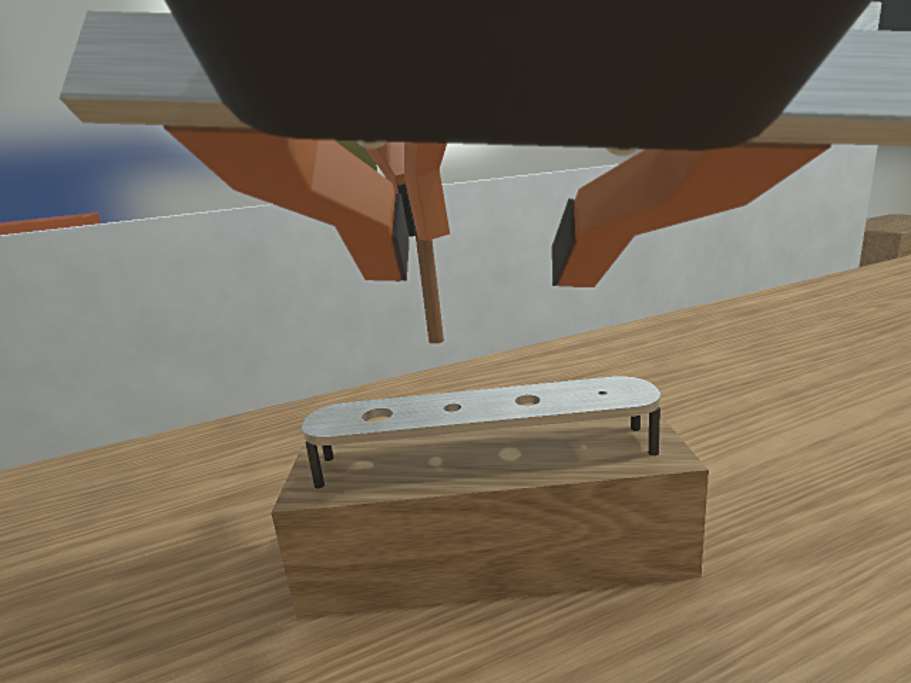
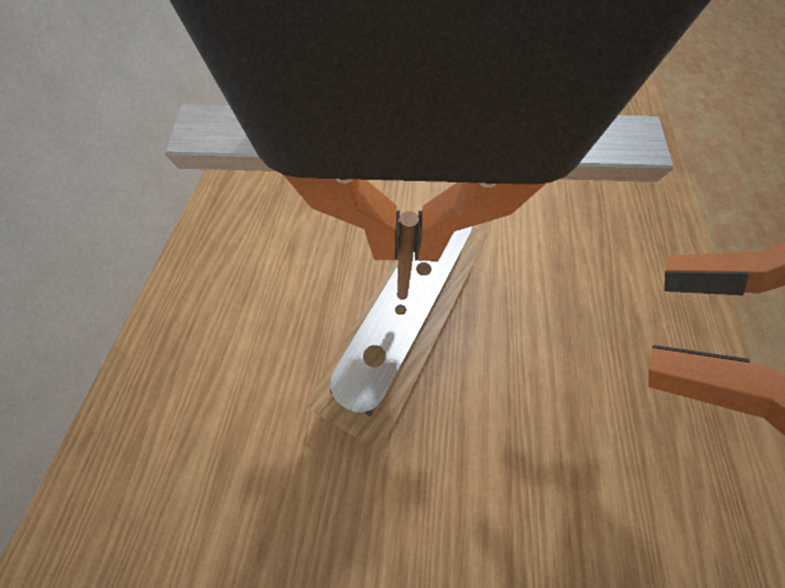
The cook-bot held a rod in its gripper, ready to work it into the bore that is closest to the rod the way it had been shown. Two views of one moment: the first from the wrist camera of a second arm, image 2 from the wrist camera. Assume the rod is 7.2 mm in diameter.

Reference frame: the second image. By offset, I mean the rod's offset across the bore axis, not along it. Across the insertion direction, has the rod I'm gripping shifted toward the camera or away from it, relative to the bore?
It has shifted toward the camera.
